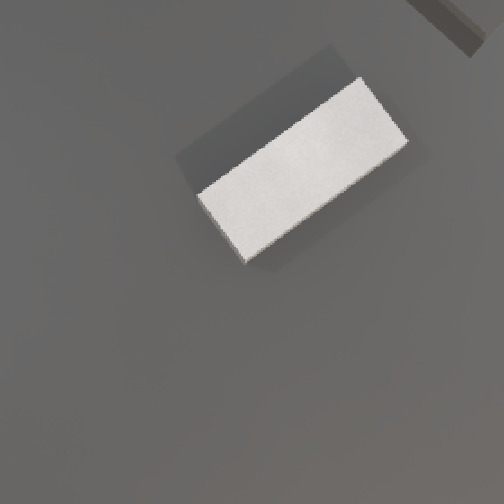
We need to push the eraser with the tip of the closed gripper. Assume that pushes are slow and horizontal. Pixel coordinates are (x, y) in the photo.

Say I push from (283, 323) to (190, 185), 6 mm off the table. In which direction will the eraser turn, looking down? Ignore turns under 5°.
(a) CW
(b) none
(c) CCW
a

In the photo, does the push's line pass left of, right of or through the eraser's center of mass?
Left of it

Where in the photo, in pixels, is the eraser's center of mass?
(300, 172)

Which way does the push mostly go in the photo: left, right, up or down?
up
